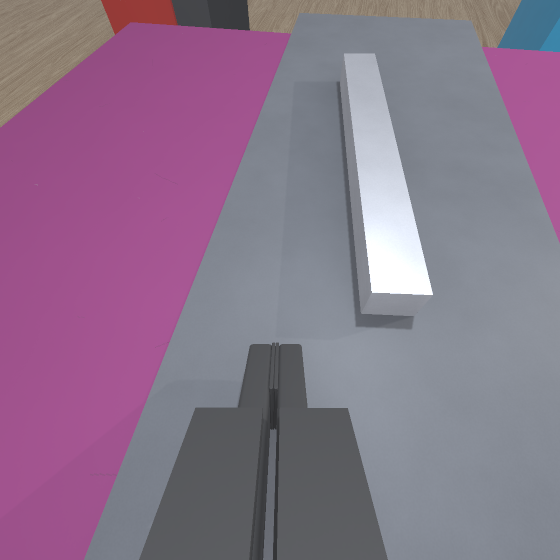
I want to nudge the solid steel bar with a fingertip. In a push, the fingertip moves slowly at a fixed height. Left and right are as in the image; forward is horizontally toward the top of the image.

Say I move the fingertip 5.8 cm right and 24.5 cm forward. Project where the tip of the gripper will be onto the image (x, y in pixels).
(344, 83)

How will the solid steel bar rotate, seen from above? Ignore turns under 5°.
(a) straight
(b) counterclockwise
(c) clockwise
a
